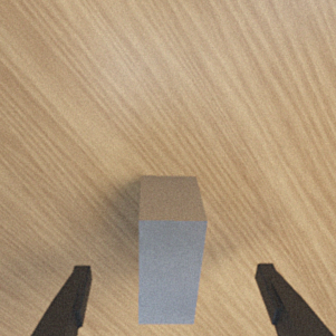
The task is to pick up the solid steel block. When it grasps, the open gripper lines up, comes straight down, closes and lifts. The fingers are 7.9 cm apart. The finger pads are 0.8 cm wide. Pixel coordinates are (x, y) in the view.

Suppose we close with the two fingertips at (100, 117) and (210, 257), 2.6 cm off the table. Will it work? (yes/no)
no
